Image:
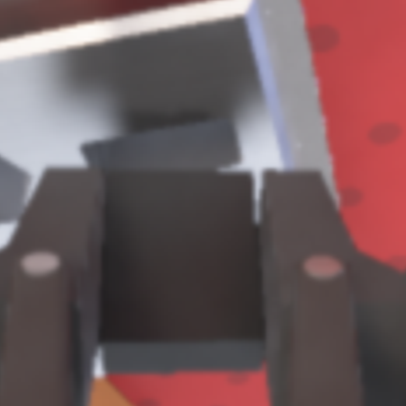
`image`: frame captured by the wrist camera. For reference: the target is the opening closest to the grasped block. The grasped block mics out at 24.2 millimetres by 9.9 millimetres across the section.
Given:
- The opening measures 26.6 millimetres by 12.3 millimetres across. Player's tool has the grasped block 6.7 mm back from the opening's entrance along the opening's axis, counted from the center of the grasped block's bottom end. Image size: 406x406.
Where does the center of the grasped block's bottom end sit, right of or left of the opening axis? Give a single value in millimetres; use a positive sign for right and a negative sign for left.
2.9
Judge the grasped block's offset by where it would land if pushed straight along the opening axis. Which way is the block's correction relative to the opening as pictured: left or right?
Left
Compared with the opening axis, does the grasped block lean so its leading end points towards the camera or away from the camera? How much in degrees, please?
0.0°
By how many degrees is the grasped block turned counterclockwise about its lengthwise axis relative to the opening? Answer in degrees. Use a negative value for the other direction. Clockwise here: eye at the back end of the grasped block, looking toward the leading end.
-13.6
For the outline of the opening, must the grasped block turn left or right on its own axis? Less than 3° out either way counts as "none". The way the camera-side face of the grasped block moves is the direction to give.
left
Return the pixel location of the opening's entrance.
(162, 154)
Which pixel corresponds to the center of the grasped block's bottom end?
(179, 188)
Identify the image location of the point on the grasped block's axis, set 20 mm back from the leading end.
(181, 289)
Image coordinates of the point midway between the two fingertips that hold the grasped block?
(181, 230)
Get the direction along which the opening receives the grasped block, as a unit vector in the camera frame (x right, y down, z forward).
[-0.01, -0.76, 0.64]
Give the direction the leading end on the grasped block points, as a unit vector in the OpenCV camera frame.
[-0.01, -0.76, 0.64]
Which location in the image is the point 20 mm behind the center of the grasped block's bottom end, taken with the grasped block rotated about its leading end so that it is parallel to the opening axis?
(181, 289)
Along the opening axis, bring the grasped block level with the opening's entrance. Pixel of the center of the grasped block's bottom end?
(179, 157)
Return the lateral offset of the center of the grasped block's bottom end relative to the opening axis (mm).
3.1
